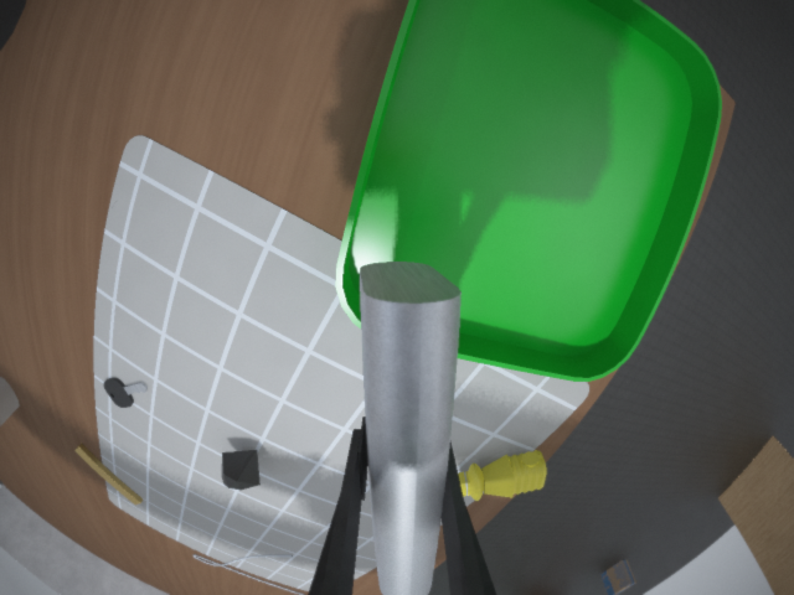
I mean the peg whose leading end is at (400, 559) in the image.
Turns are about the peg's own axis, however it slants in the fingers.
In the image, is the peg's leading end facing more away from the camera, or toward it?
away

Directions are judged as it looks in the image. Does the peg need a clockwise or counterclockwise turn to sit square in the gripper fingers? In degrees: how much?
clockwise, 8°

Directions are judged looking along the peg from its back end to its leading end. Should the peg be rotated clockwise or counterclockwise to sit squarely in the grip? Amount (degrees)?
clockwise, 8°

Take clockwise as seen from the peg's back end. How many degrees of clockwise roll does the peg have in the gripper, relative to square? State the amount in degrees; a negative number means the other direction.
-8
